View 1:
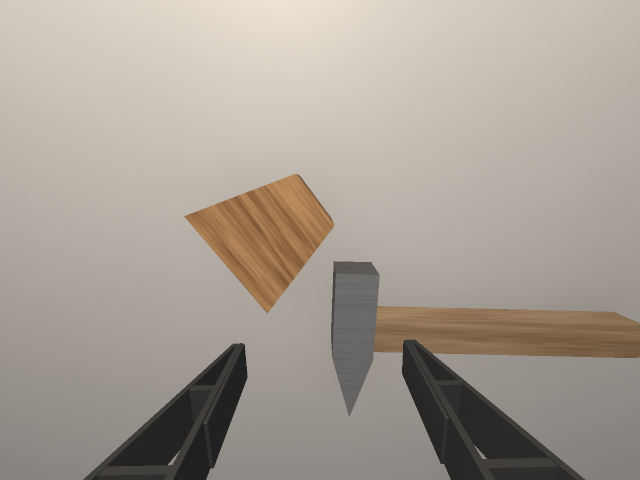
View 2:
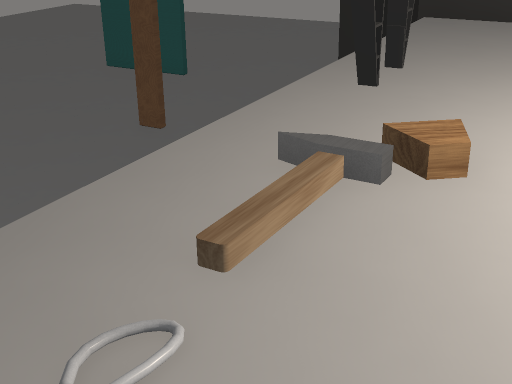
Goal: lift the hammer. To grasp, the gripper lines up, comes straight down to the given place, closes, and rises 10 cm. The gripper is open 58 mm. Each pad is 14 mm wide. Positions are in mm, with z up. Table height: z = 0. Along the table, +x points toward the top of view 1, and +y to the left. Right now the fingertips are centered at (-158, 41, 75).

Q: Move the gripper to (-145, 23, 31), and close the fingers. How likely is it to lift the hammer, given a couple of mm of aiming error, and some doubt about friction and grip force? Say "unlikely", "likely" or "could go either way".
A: unlikely
